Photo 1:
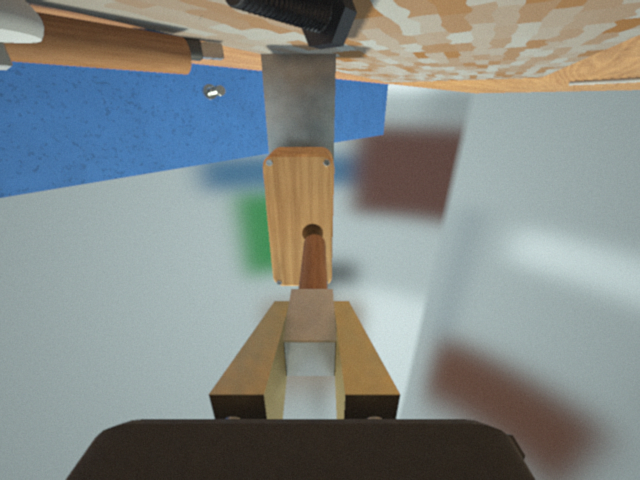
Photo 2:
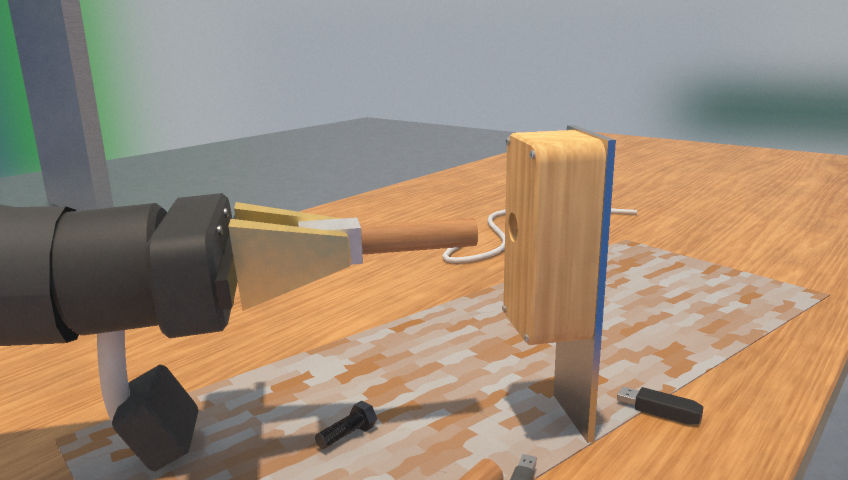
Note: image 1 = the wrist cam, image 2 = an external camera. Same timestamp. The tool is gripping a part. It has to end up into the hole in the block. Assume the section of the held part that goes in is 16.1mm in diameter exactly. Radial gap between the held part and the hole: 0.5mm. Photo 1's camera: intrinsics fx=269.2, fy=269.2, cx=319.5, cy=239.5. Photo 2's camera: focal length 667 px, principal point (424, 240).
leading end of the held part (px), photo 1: (314, 244)
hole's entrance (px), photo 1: (312, 233)
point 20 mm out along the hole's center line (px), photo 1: (312, 245)
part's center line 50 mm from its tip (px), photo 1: (313, 286)
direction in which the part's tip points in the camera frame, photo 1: [0.00, -0.45, 0.89]
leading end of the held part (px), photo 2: (474, 232)
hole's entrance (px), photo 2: (513, 227)
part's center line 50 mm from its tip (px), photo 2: (387, 238)
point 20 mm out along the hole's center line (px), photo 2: (479, 229)
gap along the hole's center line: 22.3 mm
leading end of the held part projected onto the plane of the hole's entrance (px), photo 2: (511, 229)
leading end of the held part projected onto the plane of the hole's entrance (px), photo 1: (315, 231)

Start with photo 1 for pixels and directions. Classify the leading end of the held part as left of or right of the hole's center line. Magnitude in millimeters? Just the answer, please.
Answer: right, 1.9 mm

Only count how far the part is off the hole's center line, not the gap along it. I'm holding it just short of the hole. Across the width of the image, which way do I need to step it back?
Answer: To the left.

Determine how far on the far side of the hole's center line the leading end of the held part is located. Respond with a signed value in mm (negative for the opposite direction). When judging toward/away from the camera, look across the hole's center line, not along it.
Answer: -1.9

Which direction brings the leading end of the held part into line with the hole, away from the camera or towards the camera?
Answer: away

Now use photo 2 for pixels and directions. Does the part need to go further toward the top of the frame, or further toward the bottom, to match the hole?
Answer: Further toward the top

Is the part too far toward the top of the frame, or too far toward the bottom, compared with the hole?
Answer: Too far toward the bottom
